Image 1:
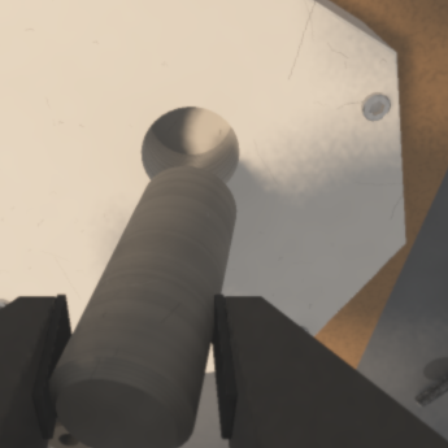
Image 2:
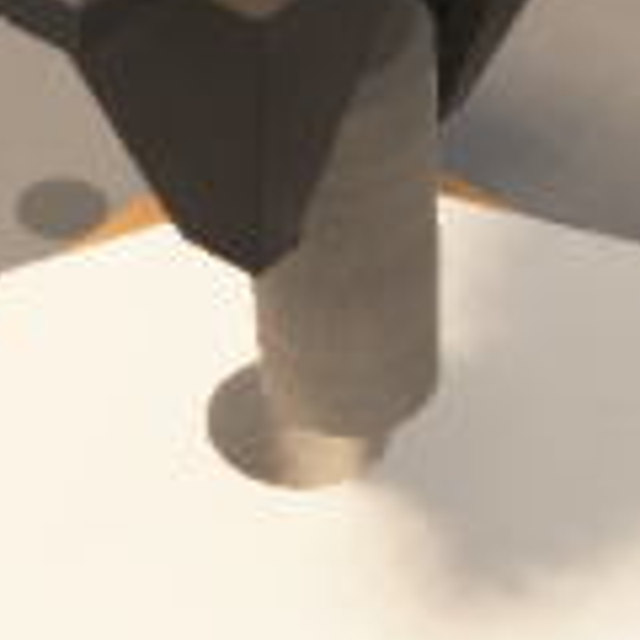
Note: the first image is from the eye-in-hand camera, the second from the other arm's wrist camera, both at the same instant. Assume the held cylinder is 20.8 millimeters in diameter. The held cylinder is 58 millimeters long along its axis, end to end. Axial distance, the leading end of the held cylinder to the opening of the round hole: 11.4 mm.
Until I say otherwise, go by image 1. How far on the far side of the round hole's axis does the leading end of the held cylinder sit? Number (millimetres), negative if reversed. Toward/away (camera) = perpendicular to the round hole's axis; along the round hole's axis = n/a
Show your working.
Image 1: leading end at (189, 206), round hole at (190, 155)
Image 2: leading end at (350, 375), round hole at (298, 420)
Let g be the gap along the axis, d the offset away from image 1's camera, and s the offset to the right in image 1
s ≈ 0.2 mm
In image 1 it looks 10.7 mm out along the axis: 0.42 g + 0.91 d = 10.7
In image 2 it looks 5.5 mm out along the axis: 0.7 g - 0.38 d + 0.61 s = 5.5
Solving: g = 11.2 mm, d = 6.6 mm
Answer: 6.6

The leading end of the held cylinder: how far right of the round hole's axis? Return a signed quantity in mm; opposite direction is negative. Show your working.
Leading end at (189, 206), round hole at (190, 155)
Gap along the axis ≈ 11.4 mm
Pushed straight in, it lands at (190, 181)
Its miss has a component of 0.7 px right
Scale that way ≈ 4.32 px/mm
Offset = 0.7 / 4.32 = 0.2 mm
Answer: 0.2

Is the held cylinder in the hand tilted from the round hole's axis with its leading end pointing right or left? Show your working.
Leading end at (189, 206)
50 mm back along its center line: (130, 377)
If it were straight, that would be at (187, 382)
The difference has a component of 56.5 px left
At about 6.94 px/mm, that's 56.5 / 6.94 = 8.1 mm
Its rear end leans asin(8.1 / 50) = 9° that way, so its leading end points right
Answer: Right

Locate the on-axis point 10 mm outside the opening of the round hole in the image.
(189, 175)

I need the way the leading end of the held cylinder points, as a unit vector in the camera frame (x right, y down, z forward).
[0.21, -0.61, 0.77]

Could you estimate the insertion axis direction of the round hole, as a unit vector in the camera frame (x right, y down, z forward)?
[0.05, -0.62, 0.78]

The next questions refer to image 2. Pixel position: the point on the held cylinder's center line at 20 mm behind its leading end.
(344, 265)

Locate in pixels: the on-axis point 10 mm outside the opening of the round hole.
(302, 360)

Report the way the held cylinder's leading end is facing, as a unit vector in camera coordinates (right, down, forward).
[0.04, 0.62, 0.78]

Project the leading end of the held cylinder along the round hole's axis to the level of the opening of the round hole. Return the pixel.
(345, 444)

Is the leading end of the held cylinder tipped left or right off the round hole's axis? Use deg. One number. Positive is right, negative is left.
5
